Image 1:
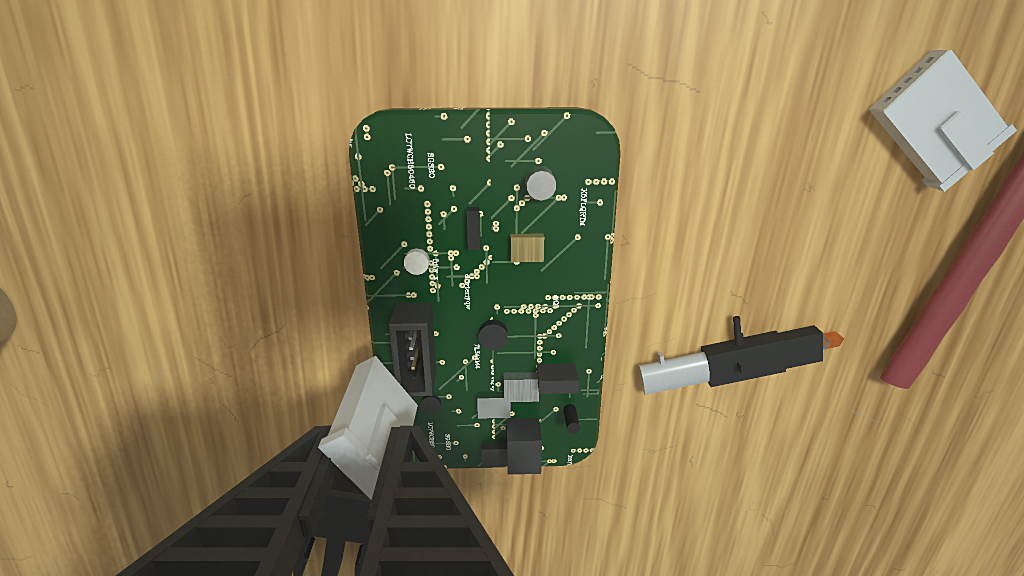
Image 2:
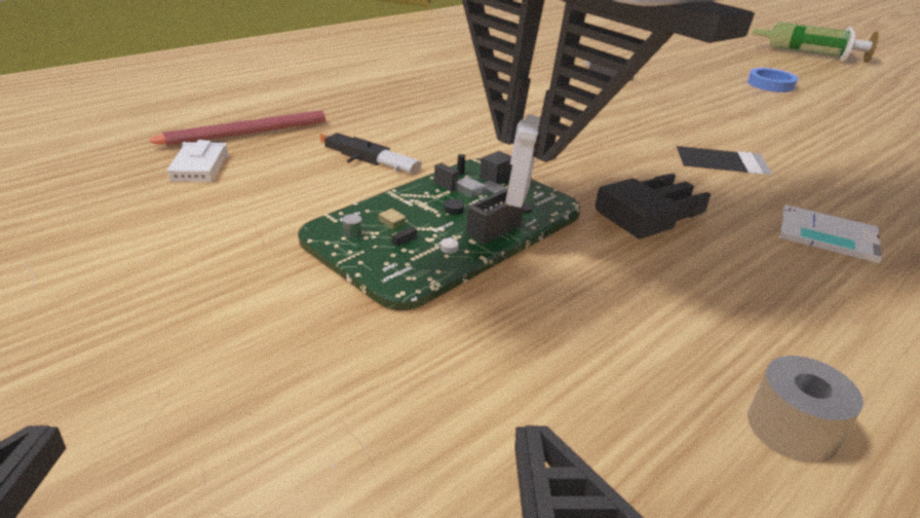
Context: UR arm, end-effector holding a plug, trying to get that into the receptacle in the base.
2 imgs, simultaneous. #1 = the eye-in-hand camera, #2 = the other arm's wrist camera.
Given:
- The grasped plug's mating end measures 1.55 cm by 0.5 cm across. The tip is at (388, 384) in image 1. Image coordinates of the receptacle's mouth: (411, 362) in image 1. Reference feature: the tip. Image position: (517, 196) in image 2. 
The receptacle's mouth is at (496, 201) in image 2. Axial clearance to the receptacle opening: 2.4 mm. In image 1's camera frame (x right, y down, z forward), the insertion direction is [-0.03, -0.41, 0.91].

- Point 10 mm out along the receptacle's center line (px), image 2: (499, 173)
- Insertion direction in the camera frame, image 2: [-0.05, 0.82, 0.56]
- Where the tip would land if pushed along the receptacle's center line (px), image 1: (389, 378)
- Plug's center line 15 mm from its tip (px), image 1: (372, 433)
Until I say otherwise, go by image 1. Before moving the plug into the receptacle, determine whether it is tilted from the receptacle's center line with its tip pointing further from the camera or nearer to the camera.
Nearer
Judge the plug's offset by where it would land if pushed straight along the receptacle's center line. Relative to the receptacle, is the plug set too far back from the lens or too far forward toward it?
Too far back from the lens, 5.5 mm.
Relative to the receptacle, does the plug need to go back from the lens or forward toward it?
Forward toward the lens, 5.5 mm.
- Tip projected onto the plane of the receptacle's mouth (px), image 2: (516, 202)
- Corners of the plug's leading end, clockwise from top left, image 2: (514, 185), (528, 188), (520, 208), (505, 204)
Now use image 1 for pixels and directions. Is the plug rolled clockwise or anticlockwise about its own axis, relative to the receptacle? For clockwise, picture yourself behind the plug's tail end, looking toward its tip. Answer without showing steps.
Anticlockwise
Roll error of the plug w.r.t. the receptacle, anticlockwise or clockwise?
Anticlockwise
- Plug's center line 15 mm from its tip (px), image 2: (526, 153)
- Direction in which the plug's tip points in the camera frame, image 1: [0.00, -0.48, 0.88]
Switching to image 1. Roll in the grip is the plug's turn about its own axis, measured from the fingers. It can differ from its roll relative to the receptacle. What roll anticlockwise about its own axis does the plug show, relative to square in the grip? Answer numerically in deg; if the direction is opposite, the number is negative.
30
